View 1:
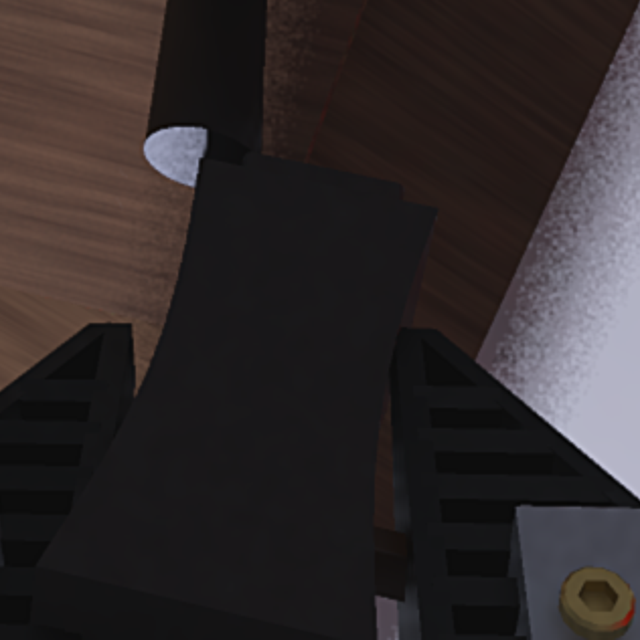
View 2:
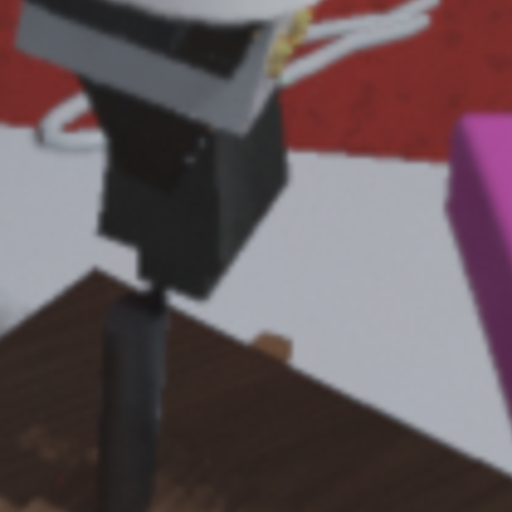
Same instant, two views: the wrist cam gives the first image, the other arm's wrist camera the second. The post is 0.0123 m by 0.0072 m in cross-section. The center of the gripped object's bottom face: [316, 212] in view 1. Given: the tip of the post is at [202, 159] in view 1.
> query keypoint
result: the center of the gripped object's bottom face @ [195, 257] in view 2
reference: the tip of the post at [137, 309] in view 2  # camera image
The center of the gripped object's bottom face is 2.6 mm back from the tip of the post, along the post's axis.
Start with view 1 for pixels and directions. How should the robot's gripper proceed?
Swing the gripped object's tail end 9° right, pivoting on its leading end. Turn it 8° clockwise, as seen from its tail end. Shift the gripped object 11.9 mm left and 4.3 mm toward the camera. Then slide it straight on.
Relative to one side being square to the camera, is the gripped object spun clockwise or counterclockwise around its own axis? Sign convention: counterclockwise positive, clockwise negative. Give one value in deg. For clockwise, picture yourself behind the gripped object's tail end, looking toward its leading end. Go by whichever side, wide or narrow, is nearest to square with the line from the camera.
+3
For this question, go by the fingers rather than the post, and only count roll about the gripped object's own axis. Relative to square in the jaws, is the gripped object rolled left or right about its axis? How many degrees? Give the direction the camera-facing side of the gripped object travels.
8° right
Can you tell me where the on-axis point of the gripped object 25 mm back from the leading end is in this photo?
[277, 363]
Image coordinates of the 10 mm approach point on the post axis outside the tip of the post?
[197, 215]
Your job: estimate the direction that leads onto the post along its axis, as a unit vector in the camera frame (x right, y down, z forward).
[0.03, -0.48, 0.88]
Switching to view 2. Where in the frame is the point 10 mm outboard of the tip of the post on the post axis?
[141, 252]
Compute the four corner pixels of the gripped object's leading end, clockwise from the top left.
[186, 211], [255, 234], [205, 306], [134, 280]
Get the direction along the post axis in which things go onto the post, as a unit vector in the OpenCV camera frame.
[-0.06, 0.84, 0.54]
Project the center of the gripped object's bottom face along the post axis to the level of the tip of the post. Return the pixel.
[194, 271]
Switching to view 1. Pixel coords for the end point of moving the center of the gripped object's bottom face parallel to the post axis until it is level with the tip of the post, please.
[316, 197]
